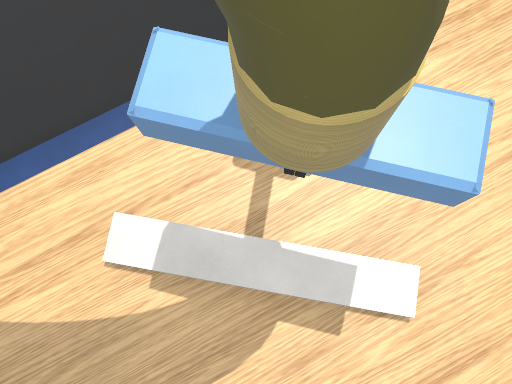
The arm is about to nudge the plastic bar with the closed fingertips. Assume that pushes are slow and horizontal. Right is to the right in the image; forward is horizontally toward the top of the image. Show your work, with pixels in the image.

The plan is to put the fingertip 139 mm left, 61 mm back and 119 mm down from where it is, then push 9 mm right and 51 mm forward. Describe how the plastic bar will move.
Center of mass: [260, 264]
Path: [112, 285] to [127, 222]
Looking along the push, its line passes 113 mm left of the center of mass.
Pushing on the left turns it clockwise.
Answer: It slides, and turns clockwise by about 15° (seen from above).
